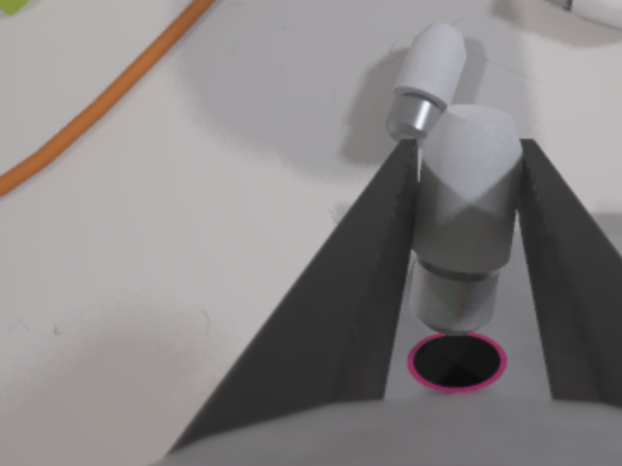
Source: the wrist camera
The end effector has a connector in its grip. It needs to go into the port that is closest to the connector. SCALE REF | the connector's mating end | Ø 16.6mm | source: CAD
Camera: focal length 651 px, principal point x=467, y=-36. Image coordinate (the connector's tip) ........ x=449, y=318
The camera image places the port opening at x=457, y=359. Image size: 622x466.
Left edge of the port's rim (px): x=413, y=360
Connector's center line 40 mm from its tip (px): x=479, y=115
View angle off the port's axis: 58°
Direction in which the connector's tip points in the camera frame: [-0.14, 0.99, 0.01]
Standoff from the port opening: 8 mm
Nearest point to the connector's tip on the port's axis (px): x=457, y=317
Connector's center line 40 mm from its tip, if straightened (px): x=449, y=113
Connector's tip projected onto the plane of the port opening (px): x=449, y=359
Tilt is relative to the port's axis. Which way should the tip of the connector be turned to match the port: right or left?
Right
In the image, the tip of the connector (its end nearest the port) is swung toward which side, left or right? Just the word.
left
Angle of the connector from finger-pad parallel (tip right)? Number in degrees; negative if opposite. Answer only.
-8
